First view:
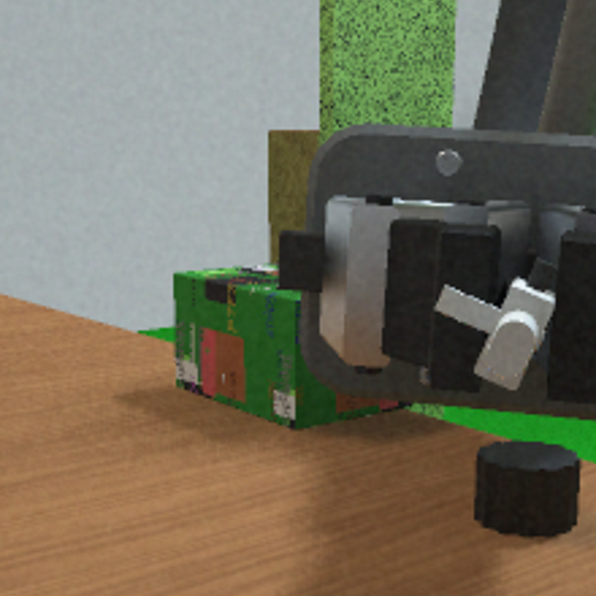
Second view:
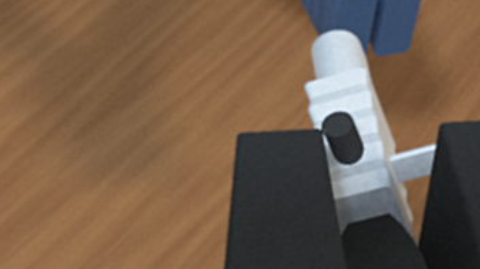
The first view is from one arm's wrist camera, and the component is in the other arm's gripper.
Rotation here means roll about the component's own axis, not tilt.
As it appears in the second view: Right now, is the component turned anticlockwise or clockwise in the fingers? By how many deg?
anticlockwise, 19°

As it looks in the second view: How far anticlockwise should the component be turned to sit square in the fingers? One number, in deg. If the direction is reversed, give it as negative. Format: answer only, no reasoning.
-19

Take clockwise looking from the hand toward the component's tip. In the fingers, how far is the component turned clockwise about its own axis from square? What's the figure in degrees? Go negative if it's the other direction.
-19

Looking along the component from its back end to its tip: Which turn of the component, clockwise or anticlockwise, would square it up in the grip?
clockwise
